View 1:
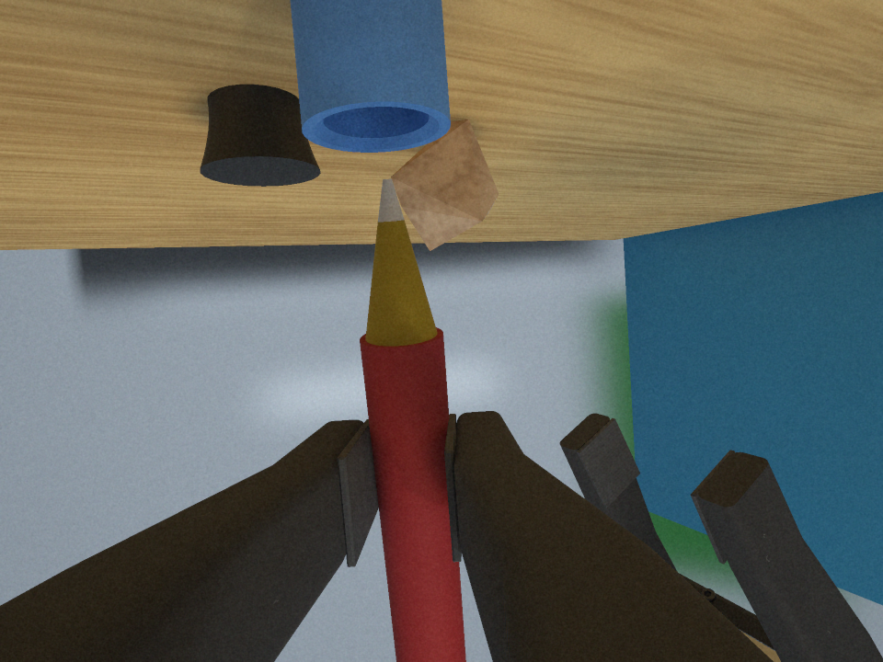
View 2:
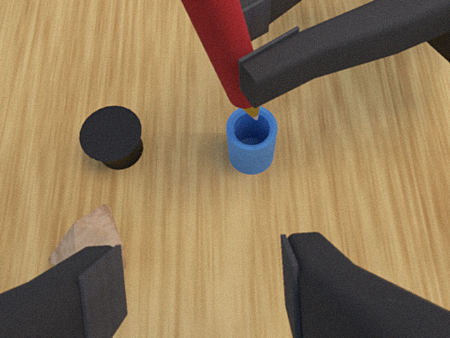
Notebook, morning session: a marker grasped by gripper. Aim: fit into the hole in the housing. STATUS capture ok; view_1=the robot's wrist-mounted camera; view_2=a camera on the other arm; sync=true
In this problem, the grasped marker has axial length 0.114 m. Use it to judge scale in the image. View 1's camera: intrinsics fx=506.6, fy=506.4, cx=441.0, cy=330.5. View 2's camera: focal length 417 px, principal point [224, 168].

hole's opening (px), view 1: [377, 130]
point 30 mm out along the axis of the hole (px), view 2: [252, 92]
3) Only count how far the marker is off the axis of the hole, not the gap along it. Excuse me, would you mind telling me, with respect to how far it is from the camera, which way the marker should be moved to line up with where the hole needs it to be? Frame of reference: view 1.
Farther from the camera
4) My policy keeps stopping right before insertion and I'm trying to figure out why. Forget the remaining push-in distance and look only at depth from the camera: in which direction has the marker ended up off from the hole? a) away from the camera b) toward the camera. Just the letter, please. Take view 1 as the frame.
b
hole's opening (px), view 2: [251, 127]
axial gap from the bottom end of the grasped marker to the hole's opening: 8.5 mm
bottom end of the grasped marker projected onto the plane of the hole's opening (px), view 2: [255, 127]
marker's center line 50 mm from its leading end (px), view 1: [412, 451]
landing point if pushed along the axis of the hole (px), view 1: [383, 126]
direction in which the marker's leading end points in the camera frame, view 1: [-0.07, -0.96, -0.26]
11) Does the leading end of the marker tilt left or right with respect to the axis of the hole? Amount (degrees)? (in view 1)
left, 1°
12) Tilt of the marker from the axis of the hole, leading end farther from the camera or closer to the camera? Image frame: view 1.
closer
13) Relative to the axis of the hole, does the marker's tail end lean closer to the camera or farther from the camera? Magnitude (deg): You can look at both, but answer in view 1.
farther, 11°
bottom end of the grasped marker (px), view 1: [387, 179]
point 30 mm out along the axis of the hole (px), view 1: [392, 309]
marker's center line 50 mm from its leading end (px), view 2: [234, 61]
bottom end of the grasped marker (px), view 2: [256, 118]
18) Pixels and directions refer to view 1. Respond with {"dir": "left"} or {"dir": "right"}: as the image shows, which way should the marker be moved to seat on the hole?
{"dir": "left"}
